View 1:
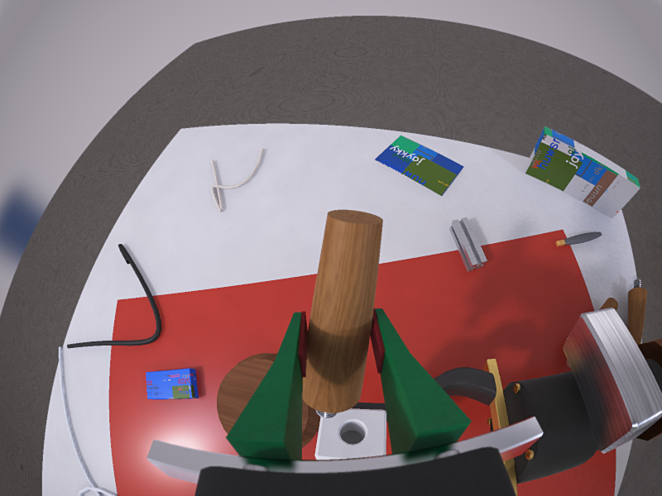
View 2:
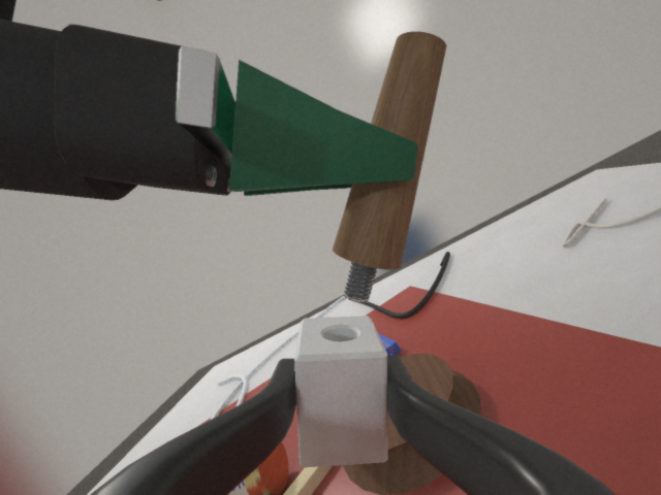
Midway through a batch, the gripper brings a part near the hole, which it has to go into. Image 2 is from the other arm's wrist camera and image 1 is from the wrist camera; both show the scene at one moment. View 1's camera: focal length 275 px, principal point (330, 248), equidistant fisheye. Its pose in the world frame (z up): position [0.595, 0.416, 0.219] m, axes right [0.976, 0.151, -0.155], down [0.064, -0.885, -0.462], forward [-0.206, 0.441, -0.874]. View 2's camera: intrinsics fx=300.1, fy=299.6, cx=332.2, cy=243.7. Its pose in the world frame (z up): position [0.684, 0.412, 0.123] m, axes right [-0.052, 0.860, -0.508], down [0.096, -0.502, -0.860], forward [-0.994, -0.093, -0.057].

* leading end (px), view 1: (326, 409)
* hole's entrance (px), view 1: (352, 432)
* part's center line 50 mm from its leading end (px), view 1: (340, 320)
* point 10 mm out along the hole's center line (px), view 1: (353, 425)
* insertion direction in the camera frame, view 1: [0.03, 0.83, 0.56]
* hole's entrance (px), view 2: (340, 332)
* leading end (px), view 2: (356, 296)
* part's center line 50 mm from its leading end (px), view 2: (391, 158)
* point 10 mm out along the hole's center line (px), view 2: (339, 303)
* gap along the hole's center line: 8.3 mm
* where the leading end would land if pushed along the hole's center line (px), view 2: (356, 317)
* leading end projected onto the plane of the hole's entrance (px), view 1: (327, 416)
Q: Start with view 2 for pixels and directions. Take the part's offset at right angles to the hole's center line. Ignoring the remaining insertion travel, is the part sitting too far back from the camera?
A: Yes.
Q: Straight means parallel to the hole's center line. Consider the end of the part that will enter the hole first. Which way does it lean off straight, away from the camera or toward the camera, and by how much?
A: Away from the camera, 5°
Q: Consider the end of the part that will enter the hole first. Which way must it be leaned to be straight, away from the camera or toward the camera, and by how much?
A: Toward the camera, 5°
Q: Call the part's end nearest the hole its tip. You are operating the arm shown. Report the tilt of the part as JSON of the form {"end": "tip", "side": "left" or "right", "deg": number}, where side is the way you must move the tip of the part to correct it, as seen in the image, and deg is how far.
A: {"end": "tip", "side": "right", "deg": 14}
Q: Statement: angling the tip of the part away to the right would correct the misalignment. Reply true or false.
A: true
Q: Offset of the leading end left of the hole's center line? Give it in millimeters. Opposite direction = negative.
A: -5.8
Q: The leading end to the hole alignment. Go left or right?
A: left
